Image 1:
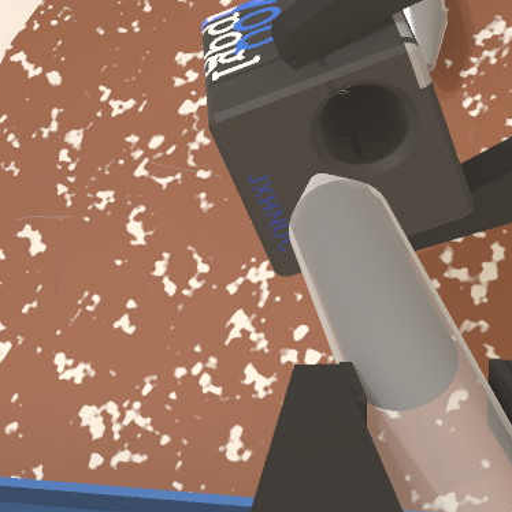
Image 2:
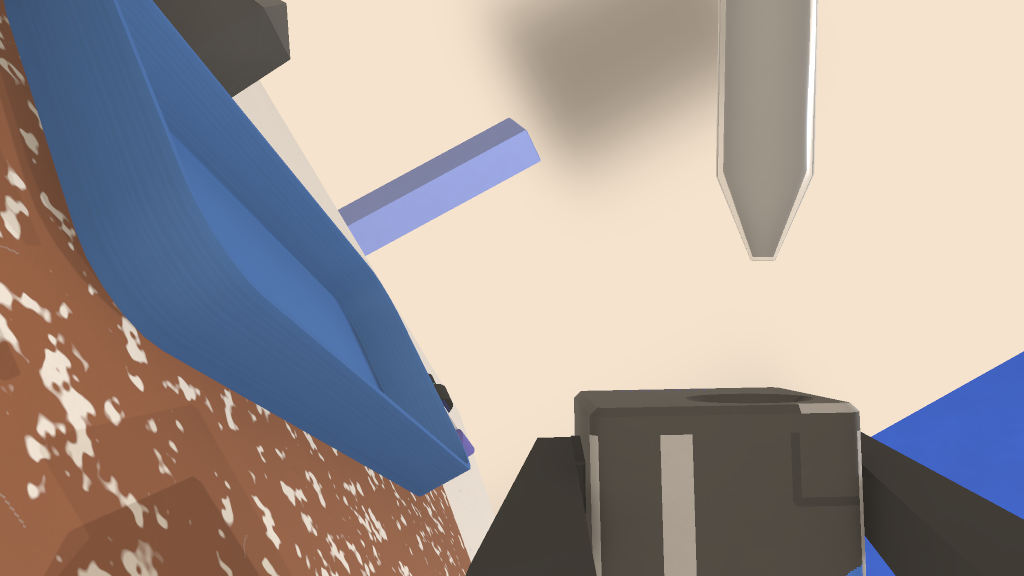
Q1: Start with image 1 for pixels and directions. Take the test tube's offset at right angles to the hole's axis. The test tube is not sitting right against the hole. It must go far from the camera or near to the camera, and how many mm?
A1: Far from the camera, by 5.8 mm.
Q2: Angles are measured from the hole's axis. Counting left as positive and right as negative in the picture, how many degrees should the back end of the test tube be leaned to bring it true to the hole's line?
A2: 6°
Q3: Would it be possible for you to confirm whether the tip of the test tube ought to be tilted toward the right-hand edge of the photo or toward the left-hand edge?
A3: It ought to be tilted toward the right-hand edge.
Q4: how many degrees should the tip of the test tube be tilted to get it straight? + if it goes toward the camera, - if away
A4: +2°
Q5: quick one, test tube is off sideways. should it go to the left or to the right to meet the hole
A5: to the right
